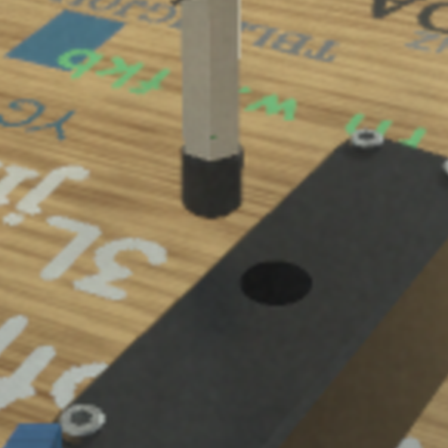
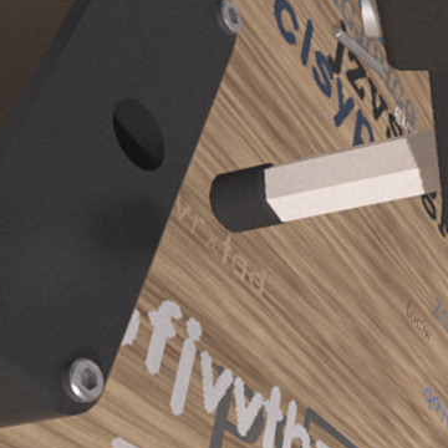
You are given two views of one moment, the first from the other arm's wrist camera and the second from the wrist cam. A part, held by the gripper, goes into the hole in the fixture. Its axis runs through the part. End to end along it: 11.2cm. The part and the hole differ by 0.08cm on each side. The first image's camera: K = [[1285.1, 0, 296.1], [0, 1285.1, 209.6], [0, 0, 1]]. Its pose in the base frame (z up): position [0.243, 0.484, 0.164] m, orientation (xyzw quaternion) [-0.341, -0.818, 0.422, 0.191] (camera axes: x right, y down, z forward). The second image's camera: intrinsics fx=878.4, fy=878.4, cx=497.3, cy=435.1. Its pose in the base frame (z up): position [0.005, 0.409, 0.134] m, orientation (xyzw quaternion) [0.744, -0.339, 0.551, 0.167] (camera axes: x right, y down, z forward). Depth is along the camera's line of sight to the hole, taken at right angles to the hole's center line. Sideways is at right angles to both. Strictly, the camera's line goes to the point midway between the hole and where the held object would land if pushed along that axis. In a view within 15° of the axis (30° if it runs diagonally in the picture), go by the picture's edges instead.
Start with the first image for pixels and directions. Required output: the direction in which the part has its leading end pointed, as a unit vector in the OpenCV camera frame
[-0.03, 0.84, 0.54]
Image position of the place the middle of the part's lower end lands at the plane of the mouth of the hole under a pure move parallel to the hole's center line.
[212, 243]
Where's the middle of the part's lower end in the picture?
[212, 205]
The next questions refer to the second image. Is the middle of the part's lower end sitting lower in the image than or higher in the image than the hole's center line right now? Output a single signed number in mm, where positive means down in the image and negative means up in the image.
+13.8
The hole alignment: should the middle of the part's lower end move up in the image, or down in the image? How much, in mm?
13.8 mm up
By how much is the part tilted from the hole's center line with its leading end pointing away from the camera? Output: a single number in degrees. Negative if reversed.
+1.3
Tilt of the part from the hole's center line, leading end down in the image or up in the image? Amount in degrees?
1.9 degrees up
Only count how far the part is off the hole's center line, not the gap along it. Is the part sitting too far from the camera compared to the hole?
Yes
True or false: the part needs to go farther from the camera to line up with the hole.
False
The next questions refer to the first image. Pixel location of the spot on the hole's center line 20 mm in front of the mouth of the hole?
[278, 176]
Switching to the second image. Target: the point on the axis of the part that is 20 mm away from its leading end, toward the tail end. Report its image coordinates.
[327, 182]
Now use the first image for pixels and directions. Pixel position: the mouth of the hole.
[275, 282]
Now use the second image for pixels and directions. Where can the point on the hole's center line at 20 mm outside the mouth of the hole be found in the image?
[243, 103]
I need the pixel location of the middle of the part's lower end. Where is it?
[224, 204]
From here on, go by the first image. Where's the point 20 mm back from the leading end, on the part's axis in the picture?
[211, 94]
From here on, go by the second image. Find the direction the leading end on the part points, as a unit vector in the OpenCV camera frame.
[-0.94, 0.09, 0.34]
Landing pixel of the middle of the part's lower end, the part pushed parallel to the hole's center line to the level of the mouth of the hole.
[188, 213]
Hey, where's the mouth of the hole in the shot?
[139, 135]
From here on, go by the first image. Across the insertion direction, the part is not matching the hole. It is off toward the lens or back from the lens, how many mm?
Back from the lens, 10.5 mm.
